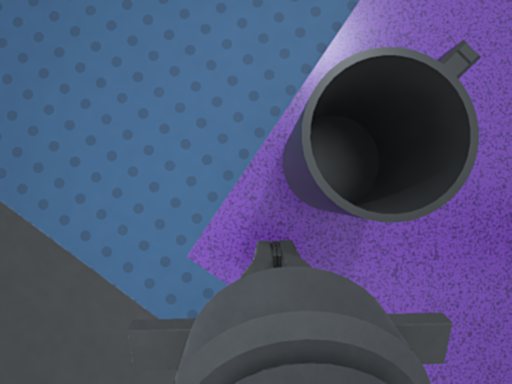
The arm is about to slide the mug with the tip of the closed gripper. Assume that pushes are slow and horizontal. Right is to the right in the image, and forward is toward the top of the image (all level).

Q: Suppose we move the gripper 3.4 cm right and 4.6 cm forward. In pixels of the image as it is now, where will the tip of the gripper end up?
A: (328, 180)

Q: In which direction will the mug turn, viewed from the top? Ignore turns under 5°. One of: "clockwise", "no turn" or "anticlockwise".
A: no turn
